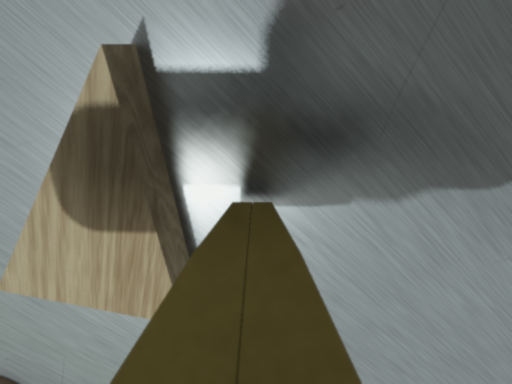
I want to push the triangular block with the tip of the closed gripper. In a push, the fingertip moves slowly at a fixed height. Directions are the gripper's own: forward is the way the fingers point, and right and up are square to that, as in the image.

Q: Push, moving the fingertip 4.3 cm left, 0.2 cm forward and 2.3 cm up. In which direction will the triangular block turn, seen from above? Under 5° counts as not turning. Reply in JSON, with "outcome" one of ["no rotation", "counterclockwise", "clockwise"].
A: {"outcome": "counterclockwise"}
